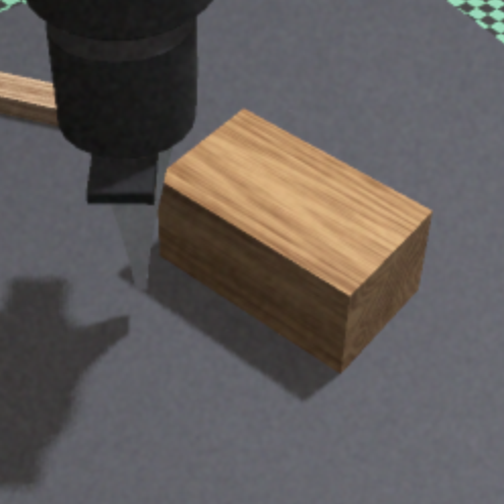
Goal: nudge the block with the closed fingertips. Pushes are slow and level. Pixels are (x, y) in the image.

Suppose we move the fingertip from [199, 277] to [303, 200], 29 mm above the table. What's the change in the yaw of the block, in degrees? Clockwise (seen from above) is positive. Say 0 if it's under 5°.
31
